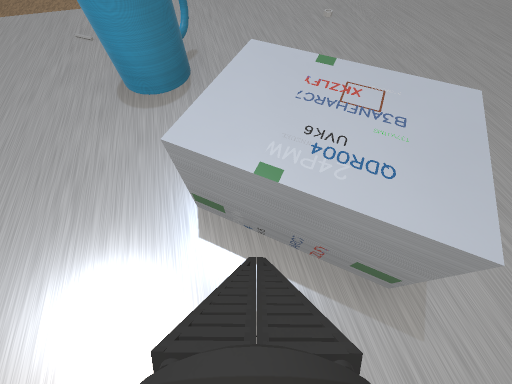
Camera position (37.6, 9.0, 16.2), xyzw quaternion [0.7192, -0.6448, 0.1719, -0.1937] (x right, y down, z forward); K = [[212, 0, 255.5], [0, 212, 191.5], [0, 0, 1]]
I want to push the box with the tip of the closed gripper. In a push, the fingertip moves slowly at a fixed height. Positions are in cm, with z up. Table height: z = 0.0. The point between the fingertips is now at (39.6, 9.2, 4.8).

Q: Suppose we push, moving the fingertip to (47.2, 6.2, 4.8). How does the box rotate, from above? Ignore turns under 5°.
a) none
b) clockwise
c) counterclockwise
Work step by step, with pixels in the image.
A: The push goes from (256, 270) to (311, 158).
In the image, it goes mostly up.
The center of mass is at (316, 157). Projected to the push's height, it's at (319, 149).
The push's line passes through the center of mass.
Pushing up, through the center of mass, slides it with almost no turn.
Answer: a

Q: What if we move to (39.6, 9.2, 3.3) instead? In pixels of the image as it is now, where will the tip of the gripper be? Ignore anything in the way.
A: (255, 275)
